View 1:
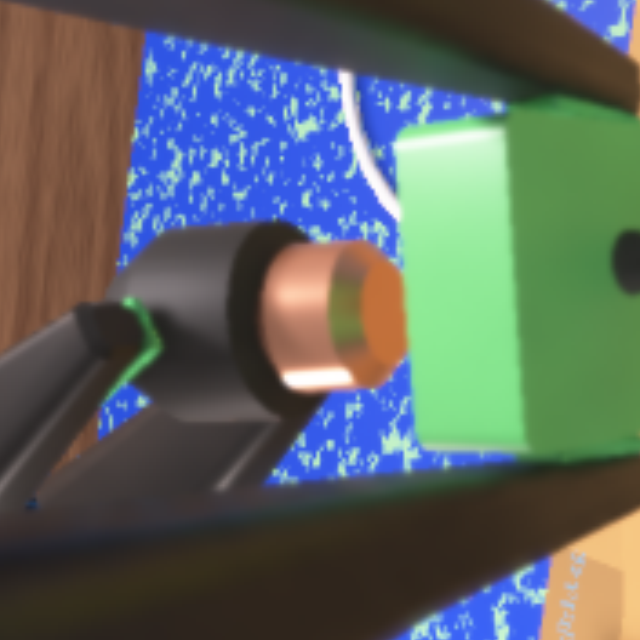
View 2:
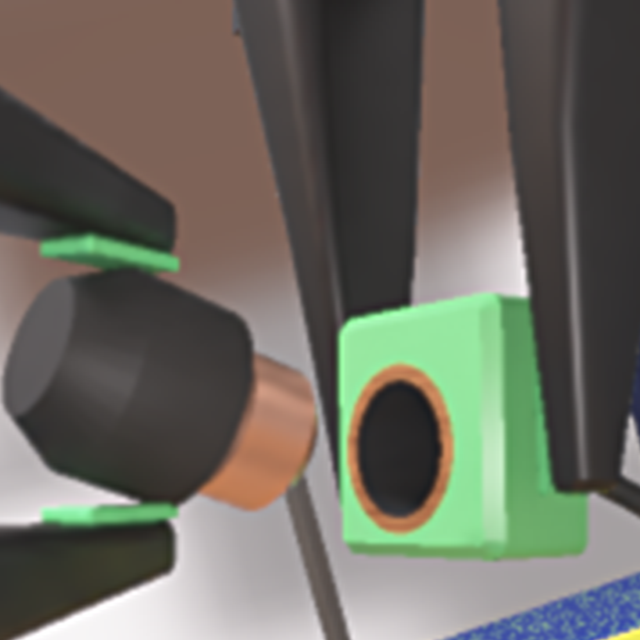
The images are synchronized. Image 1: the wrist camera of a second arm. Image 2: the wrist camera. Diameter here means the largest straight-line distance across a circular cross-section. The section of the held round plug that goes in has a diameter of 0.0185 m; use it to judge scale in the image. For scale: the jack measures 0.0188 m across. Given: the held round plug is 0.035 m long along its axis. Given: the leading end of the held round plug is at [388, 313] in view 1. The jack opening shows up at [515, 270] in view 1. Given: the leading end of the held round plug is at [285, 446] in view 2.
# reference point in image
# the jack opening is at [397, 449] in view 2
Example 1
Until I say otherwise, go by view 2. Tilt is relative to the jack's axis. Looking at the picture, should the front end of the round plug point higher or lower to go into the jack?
higher
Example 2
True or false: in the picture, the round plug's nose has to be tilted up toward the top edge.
True
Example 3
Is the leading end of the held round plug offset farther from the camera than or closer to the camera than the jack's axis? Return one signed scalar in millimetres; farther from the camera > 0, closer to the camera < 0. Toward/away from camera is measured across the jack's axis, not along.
-4.2
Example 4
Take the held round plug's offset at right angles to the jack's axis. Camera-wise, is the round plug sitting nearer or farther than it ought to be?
nearer
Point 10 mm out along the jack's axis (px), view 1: [450, 274]
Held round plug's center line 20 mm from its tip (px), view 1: [244, 321]
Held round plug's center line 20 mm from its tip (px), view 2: [148, 391]
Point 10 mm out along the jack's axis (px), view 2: [337, 448]
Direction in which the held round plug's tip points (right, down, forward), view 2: [0.79, 0.31, 0.53]
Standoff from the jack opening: 20.9 mm
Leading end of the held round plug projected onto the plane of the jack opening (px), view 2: [417, 448]
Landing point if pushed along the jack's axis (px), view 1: [517, 306]
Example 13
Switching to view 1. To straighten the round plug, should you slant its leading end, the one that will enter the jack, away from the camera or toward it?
toward
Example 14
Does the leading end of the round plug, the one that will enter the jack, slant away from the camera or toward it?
away
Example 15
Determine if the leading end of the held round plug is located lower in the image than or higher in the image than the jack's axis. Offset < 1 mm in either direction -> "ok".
Lower
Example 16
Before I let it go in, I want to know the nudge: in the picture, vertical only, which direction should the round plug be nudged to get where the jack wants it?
Up
